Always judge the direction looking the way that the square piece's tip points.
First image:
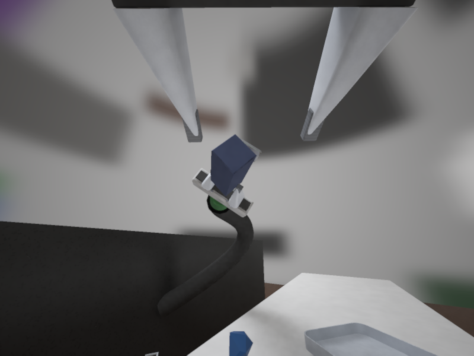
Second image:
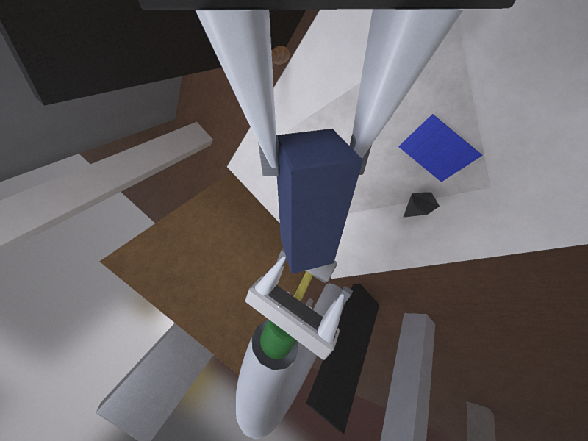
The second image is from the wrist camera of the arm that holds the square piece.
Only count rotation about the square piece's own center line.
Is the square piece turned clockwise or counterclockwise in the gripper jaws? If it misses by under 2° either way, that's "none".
Counterclockwise
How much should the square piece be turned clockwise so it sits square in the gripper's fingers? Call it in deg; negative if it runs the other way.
15
